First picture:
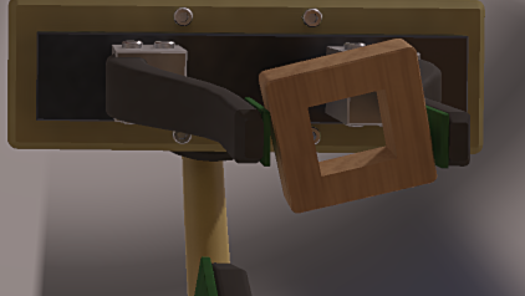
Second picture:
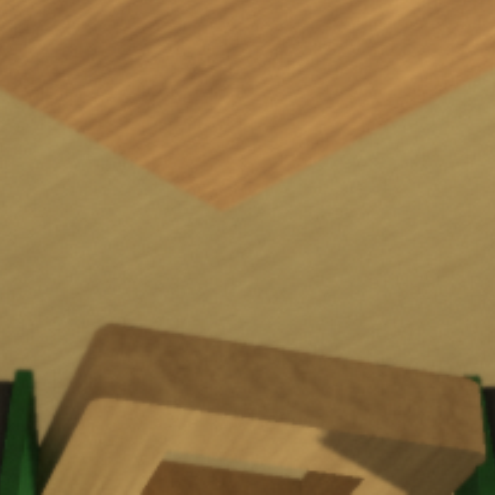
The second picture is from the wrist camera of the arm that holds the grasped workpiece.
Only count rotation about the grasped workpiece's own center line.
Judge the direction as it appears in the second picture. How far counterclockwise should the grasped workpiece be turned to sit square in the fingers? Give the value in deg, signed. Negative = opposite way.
+15
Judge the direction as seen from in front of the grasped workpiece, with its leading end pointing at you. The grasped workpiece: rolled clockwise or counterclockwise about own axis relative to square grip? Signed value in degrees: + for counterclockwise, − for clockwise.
+15
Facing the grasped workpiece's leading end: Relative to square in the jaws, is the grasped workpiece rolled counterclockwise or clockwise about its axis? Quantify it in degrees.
counterclockwise, 15°
